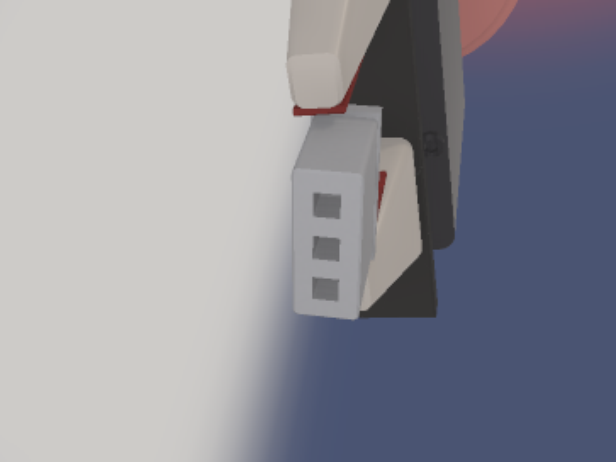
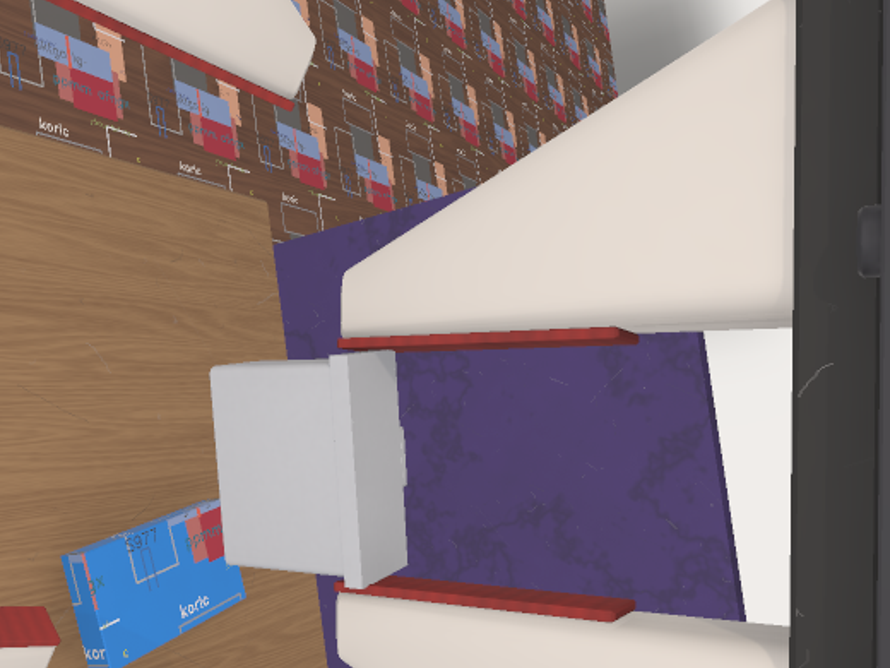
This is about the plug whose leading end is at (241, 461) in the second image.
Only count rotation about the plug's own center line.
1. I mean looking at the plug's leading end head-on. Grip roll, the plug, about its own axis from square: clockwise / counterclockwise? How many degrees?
8° clockwise

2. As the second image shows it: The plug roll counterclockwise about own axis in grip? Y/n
Yes

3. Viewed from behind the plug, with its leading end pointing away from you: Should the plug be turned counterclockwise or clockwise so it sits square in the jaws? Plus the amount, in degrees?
8° clockwise
